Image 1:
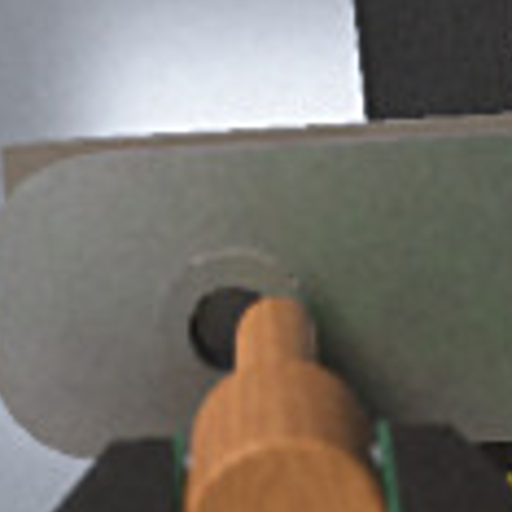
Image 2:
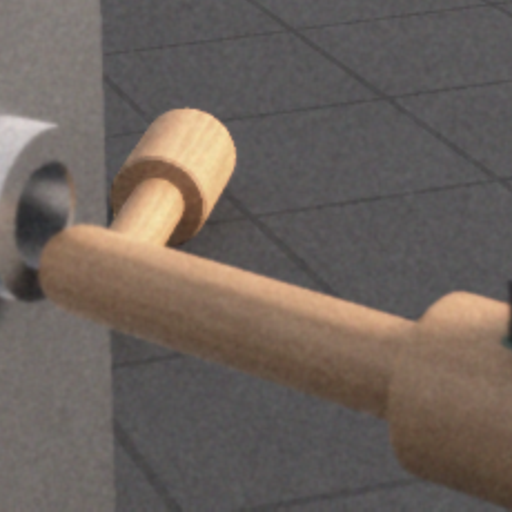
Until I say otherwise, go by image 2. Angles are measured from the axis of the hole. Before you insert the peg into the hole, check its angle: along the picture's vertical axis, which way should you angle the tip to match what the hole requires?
Down
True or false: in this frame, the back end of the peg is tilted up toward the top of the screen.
False
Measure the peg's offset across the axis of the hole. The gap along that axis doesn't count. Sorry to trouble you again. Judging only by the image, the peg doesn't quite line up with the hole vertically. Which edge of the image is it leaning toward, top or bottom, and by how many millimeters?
Bottom, 3.9 mm
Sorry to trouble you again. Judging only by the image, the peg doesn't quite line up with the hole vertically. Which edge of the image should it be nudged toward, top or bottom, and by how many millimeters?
Top, 3.9 mm
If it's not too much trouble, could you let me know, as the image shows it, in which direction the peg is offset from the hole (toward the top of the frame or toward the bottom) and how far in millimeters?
Toward the bottom of the frame, 3.9 mm
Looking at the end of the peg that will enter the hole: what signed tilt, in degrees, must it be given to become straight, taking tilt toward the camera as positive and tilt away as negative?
5.9°
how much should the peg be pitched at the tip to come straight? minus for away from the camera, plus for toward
+5.9°
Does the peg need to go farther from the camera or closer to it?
Closer to the camera, by 2.1 mm.
